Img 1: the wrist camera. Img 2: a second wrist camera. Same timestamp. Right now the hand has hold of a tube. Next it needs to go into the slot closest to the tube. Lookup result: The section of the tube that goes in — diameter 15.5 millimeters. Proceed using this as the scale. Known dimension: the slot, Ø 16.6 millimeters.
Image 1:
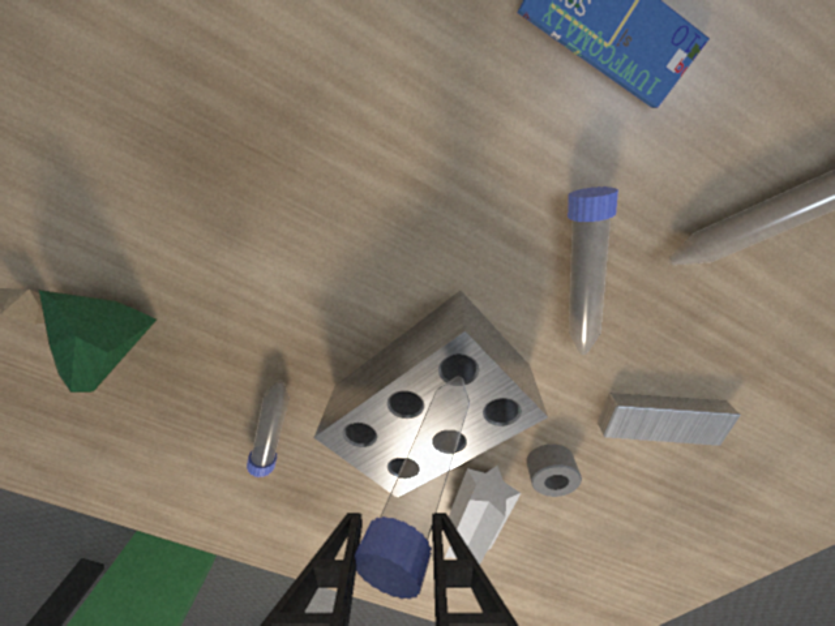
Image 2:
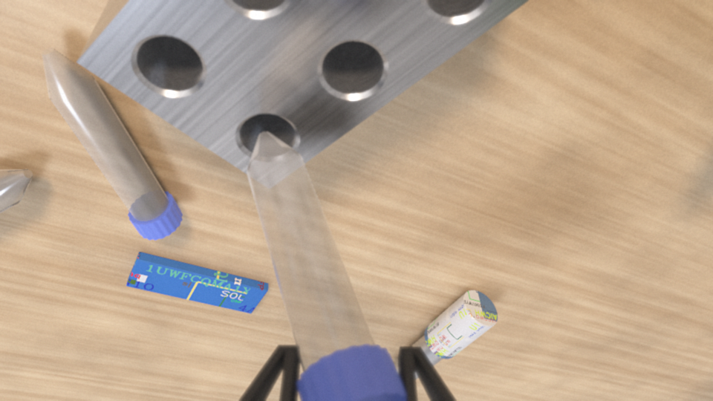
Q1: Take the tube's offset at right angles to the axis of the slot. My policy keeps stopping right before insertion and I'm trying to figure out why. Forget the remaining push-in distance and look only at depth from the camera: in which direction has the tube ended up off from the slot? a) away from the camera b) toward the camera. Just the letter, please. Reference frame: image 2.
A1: b

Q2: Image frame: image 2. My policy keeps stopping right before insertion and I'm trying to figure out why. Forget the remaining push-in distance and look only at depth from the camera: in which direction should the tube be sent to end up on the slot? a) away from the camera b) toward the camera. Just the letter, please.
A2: a

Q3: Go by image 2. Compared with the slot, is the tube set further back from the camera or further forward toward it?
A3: Further forward

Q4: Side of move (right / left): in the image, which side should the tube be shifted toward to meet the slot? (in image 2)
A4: Right

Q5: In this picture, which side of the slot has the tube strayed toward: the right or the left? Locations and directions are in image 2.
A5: It has strayed toward the left.

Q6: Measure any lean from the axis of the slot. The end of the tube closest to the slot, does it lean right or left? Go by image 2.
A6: It leans left.
